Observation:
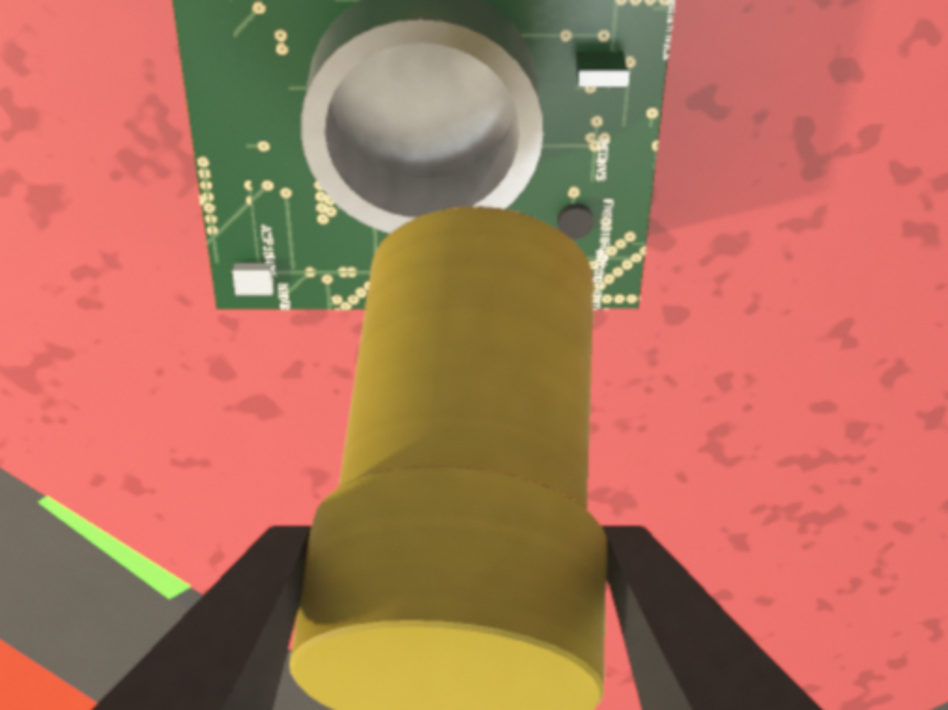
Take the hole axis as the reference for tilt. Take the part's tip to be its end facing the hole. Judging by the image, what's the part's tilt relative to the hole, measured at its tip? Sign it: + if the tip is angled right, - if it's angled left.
5.2°
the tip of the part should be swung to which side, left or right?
left
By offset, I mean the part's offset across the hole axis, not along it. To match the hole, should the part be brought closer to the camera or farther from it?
Closer
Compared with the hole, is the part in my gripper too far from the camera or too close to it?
It's too far from the camera.
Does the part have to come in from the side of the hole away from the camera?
Yes
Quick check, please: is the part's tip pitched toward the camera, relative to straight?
Yes
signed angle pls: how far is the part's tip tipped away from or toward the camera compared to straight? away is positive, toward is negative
-17.4°
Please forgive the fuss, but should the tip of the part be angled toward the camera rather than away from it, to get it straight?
No
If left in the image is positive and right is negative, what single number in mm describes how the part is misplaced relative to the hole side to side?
-8.9 mm
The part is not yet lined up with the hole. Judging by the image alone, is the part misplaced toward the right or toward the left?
Toward the right
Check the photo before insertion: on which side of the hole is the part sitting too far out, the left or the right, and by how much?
The right, 8.9 mm
